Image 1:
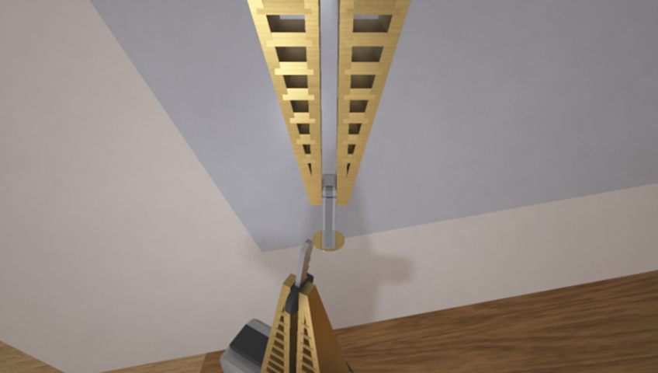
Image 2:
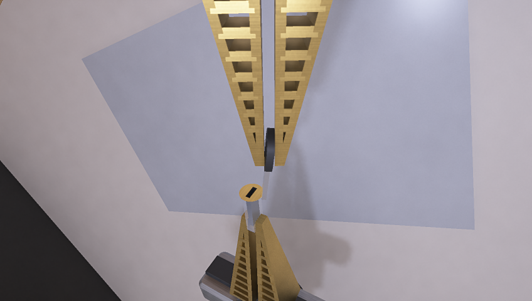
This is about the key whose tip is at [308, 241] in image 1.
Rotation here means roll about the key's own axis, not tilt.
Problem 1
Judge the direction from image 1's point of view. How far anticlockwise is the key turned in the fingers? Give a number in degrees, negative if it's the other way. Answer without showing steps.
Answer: 0

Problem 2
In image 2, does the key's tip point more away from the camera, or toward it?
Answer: Away
